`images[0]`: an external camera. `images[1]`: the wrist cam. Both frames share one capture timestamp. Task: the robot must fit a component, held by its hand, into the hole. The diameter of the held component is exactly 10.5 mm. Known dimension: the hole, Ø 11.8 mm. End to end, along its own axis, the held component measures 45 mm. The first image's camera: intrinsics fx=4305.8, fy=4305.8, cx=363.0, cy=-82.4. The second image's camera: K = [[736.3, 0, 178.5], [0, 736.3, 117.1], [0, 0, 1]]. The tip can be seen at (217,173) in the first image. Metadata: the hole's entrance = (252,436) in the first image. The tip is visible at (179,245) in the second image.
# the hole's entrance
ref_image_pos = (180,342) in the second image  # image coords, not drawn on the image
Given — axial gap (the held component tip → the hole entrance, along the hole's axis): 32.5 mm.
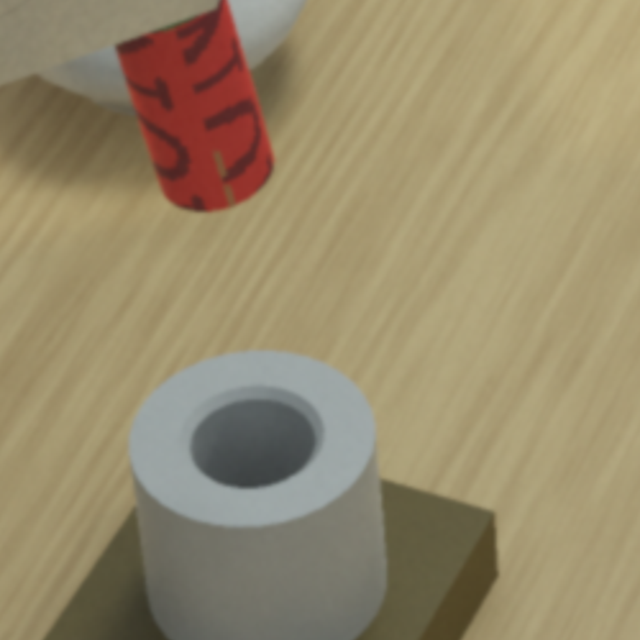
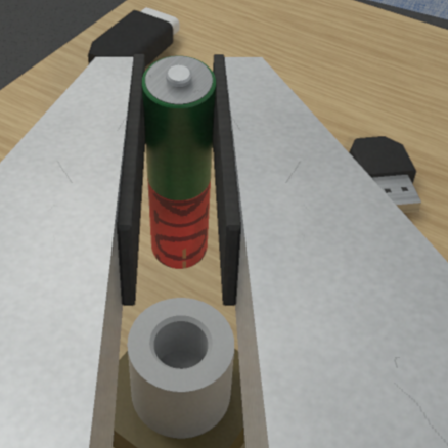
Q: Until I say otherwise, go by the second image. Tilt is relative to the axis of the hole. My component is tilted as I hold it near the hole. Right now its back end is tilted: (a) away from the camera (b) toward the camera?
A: b
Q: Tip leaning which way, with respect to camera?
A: Away from the camera.
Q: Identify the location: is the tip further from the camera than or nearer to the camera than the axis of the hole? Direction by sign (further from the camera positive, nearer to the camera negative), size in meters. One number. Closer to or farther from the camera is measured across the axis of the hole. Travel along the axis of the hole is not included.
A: -0.001
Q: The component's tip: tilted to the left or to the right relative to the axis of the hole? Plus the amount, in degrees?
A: 0°
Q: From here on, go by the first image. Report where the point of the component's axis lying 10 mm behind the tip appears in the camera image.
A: (192,91)
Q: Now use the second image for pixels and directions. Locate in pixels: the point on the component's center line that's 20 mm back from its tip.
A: (179,180)
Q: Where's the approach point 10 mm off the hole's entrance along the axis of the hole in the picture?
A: (181,314)
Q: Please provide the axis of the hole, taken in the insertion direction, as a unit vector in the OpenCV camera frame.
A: [0.00, 0.77, 0.64]
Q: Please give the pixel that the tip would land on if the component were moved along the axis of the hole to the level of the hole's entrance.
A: (179,344)
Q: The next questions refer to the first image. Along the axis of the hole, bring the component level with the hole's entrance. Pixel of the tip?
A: (245,435)
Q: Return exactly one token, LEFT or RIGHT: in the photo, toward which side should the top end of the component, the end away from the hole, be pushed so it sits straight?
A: RIGHT
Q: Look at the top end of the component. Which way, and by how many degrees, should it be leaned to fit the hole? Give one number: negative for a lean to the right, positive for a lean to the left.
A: -8°
